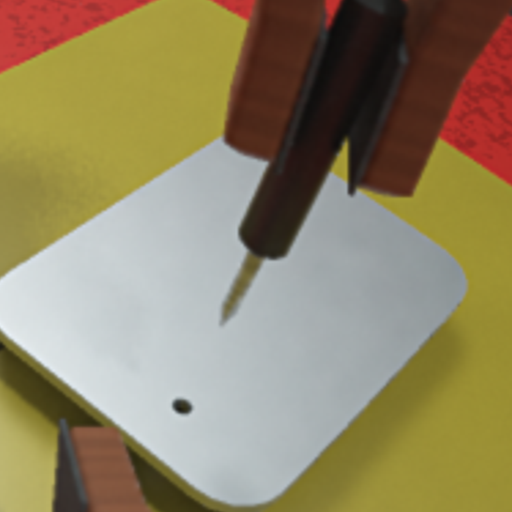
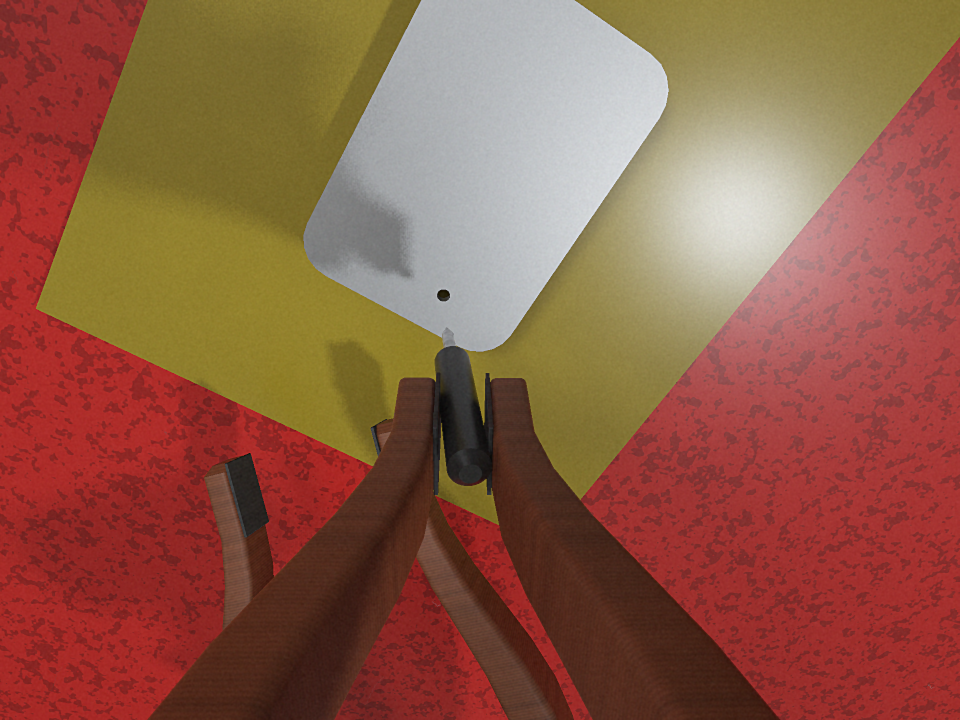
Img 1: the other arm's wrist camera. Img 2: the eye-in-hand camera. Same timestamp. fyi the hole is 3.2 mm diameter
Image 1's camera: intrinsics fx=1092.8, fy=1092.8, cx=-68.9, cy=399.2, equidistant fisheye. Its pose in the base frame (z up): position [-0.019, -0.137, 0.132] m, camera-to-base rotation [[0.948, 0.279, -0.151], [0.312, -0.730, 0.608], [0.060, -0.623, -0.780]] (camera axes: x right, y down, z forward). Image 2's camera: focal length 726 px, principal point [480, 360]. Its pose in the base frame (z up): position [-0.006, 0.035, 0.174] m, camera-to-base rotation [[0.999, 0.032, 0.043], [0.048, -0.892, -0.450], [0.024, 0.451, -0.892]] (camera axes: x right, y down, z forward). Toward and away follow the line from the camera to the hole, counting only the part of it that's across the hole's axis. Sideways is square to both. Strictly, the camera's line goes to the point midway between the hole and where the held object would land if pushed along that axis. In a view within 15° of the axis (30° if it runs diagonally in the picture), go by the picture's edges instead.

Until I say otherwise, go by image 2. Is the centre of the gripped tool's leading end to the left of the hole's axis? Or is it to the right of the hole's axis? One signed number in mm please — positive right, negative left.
+1.1
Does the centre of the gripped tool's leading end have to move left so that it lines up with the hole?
Yes
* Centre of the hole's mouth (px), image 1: [182, 406]
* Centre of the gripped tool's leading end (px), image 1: [220, 326]
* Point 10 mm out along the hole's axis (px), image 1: [198, 362]
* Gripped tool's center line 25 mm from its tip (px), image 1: [287, 190]
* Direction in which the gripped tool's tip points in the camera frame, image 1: [-0.14, 0.60, 0.79]
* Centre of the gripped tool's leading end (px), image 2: [446, 327]
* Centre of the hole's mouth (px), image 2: [443, 295]
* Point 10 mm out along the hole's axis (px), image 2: [442, 311]
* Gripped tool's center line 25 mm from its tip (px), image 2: [455, 381]
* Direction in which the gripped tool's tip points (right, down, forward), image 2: [-0.11, -0.45, 0.89]
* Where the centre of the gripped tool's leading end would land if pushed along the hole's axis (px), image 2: [447, 296]
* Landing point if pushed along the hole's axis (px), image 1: [188, 410]
